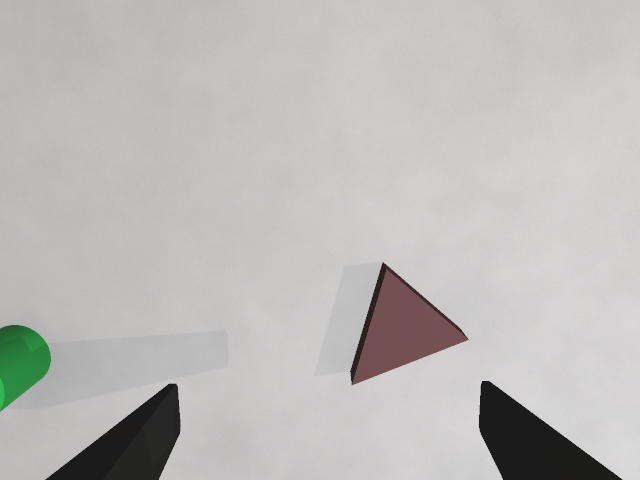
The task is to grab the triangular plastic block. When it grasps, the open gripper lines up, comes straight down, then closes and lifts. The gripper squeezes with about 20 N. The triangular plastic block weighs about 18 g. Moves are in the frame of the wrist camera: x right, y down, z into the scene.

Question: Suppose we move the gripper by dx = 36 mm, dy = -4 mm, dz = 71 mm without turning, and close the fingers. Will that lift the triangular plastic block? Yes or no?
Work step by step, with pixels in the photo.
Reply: Open fingertips: [296, 345] and [504, 343]
Their height above the table: 7 mm
Way in: clear.
The fingers overlap it by 8 mm from their tips.
Width at the pads: 52 mm
Once gripped, the pads press on it about 10° from head-on.
Weight: about 18 g
Center of mass: [399, 326], 9 mm horizontally from the middle of where it's gripped
The pads can hold that.
Answer: Yes
